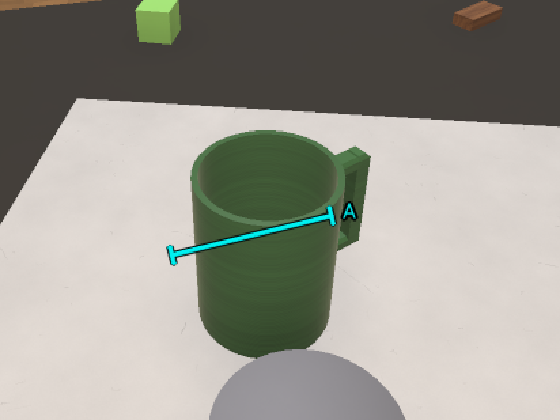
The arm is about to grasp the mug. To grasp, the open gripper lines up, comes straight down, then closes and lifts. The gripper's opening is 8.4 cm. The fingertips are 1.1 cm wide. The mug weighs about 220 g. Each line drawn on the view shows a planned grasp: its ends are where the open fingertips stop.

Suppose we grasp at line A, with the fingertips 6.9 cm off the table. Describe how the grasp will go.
A finger hits the mug on the way in.
